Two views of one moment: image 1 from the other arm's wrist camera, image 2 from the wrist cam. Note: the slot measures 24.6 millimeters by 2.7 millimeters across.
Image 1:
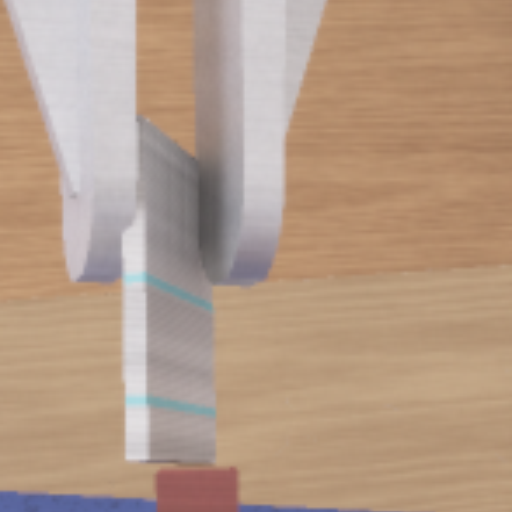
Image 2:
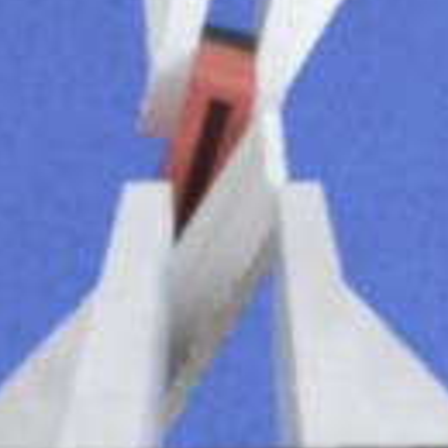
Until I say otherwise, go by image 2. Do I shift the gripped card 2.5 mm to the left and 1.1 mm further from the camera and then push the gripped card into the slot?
No. Twist the gripped card 16 degrees anticlockwise, as seen from its tail end. Then make that move, and guide it straight in.
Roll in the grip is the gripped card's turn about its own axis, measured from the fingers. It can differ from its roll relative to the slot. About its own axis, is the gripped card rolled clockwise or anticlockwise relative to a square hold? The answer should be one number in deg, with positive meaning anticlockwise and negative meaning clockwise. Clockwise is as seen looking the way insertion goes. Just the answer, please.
-30
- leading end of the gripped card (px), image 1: (174, 463)
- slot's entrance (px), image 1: (197, 470)
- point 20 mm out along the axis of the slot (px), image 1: (195, 272)
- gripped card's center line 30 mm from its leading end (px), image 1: (169, 163)
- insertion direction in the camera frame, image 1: [0.02, 0.99, -0.10]
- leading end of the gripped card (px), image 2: (215, 198)
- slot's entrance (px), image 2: (193, 203)
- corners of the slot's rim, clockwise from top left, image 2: (208, 99), (232, 105), (178, 303), (154, 298)
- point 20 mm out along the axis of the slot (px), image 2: (187, 282)
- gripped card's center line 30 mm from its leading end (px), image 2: (214, 325)
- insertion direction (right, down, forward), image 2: [-0.09, -0.26, 0.96]
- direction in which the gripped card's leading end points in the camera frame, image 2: [-0.10, -0.26, 0.96]
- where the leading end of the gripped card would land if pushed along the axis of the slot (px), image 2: (215, 195)
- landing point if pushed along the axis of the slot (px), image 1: (174, 471)
